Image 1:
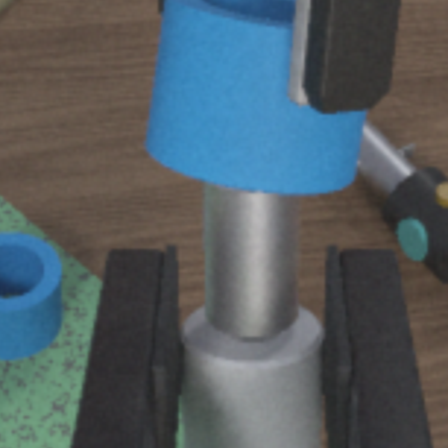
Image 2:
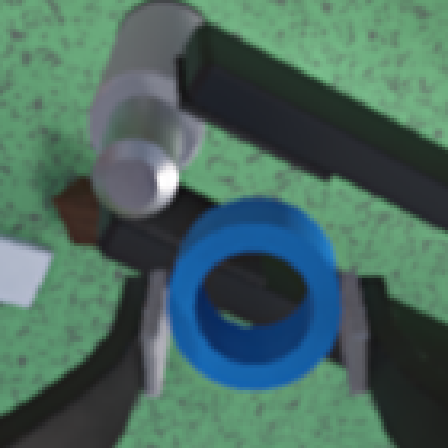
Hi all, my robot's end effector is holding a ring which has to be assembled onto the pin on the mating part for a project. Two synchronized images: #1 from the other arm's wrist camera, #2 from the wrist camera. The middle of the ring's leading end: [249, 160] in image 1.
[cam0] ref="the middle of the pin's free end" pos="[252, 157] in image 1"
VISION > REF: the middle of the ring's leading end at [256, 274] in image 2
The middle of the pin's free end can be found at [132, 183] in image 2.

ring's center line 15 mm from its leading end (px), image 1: [273, 15]
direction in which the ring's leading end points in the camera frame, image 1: [-0.15, 0.95, 0.28]
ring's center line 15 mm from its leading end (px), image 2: [254, 307]
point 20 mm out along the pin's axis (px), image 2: [118, 245]
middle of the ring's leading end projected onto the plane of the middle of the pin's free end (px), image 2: [256, 250]
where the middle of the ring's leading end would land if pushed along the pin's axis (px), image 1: [249, 227]

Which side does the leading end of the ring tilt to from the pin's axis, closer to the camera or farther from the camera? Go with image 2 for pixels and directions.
farther

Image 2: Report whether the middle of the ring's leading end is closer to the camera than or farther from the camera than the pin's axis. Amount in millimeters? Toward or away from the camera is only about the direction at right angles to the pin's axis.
farther, 7.9 mm

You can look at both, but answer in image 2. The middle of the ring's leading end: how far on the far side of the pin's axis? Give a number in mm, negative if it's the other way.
7.9

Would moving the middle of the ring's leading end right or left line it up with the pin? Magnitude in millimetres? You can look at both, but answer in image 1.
right, 0.2 mm
